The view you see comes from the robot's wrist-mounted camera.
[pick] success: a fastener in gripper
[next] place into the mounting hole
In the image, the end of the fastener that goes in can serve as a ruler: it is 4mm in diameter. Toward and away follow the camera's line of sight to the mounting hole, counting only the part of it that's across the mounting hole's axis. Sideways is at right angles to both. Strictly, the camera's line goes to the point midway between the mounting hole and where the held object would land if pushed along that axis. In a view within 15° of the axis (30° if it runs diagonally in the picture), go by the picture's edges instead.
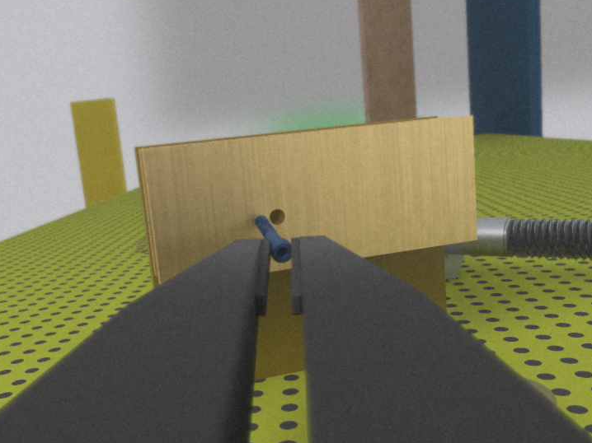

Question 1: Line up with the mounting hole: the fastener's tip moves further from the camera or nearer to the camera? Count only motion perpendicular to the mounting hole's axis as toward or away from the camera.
Further

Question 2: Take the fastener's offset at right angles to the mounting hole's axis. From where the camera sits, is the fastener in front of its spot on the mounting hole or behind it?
in front
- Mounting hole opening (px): (277, 217)
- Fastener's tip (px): (260, 220)
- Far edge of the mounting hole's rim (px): (284, 220)
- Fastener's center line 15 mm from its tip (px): (272, 237)
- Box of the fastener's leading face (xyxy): [254, 214, 267, 227]
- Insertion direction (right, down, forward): [-0.24, -0.15, 0.96]
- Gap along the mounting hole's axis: 2.9 mm
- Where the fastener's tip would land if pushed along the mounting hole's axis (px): (258, 219)
